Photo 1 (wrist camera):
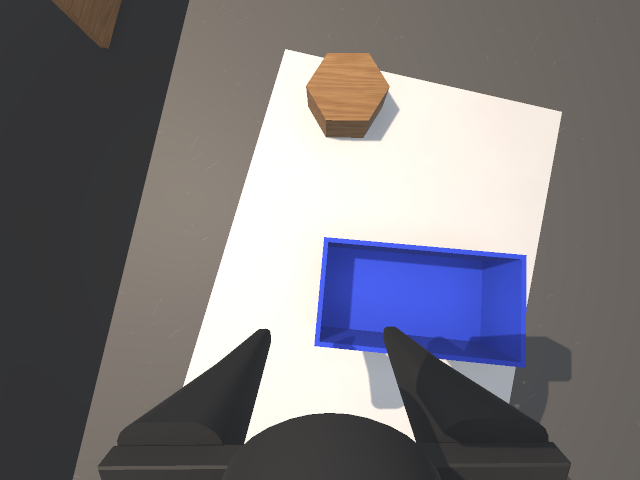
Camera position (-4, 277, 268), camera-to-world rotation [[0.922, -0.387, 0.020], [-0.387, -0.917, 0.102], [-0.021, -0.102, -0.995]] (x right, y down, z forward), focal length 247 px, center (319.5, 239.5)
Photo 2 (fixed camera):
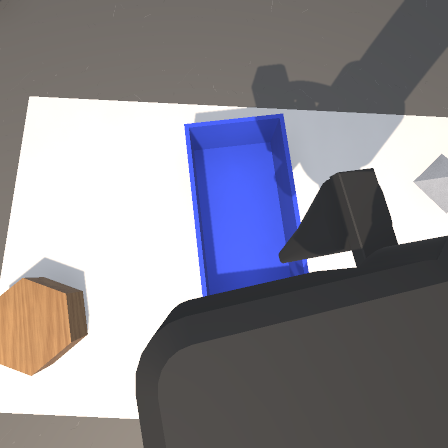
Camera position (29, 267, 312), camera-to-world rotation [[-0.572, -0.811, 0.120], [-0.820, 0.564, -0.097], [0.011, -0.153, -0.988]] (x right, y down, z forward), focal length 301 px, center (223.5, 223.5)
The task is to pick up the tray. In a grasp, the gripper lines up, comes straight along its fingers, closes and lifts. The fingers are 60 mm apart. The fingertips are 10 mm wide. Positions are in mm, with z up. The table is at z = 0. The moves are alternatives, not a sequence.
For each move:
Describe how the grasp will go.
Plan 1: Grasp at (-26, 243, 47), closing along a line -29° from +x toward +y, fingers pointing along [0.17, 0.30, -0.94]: It's held firmly, and lifts cleanly.
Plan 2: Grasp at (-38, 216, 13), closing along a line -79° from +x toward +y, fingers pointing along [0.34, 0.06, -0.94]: A finger catches its edge, and pushes it aside.
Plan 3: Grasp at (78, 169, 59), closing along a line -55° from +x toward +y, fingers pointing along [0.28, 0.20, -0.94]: The fingers miss it, and close on air.
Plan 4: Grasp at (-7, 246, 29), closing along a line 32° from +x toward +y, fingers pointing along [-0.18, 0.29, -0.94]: A finger hits the tray on the way in.
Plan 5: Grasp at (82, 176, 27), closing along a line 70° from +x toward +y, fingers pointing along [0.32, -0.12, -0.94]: It's held firmly, and lifts cleanly.
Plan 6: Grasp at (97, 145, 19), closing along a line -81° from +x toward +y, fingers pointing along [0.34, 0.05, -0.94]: It's held firmly, and lifts cleanly.
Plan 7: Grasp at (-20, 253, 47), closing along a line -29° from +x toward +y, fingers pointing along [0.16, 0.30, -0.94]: It's held firmly, and lifts cleanly.
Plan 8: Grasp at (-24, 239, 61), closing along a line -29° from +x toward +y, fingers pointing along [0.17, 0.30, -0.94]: The fingers miss it, and close on air.
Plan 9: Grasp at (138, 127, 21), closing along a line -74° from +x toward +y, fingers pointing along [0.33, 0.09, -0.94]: A finger hits the tray on the way in.
